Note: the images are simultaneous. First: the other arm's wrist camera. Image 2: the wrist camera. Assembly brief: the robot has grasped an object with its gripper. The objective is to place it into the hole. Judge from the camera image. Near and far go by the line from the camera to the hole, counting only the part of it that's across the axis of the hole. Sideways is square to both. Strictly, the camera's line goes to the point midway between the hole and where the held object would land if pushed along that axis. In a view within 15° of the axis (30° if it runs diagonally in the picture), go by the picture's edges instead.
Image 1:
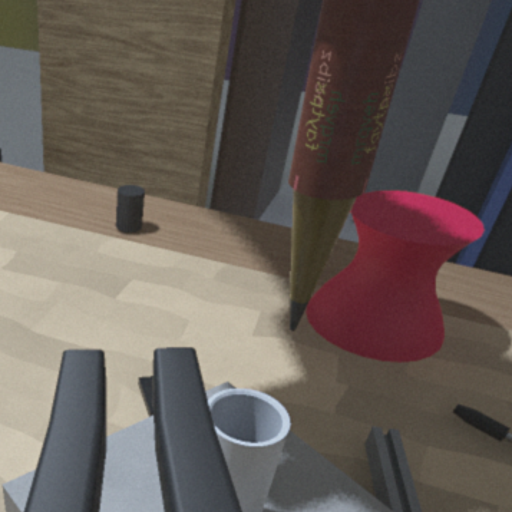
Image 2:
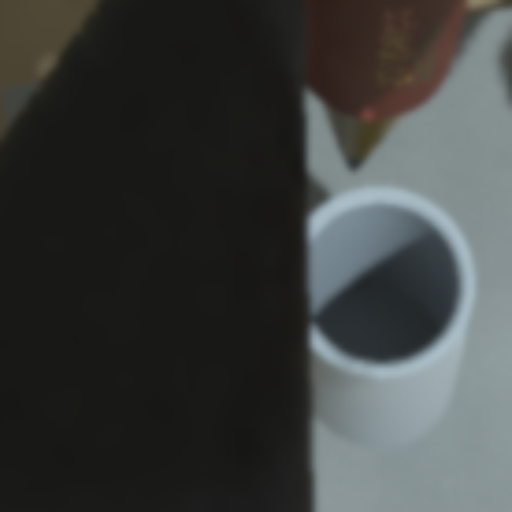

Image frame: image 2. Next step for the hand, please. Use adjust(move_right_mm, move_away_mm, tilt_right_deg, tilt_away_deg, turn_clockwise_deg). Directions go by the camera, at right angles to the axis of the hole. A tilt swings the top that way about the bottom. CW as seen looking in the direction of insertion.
adjust(3.5, -4.5, -3, 0, 0)
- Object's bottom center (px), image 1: (292, 329)
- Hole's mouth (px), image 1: (246, 415)
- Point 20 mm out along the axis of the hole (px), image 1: (260, 362)
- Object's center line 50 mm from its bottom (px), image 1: (340, 125)
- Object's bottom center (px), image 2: (353, 165)
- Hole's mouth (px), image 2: (380, 279)
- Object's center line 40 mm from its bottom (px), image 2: (373, 33)
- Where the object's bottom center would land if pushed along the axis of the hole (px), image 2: (354, 244)
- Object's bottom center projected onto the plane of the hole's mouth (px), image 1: (265, 422)
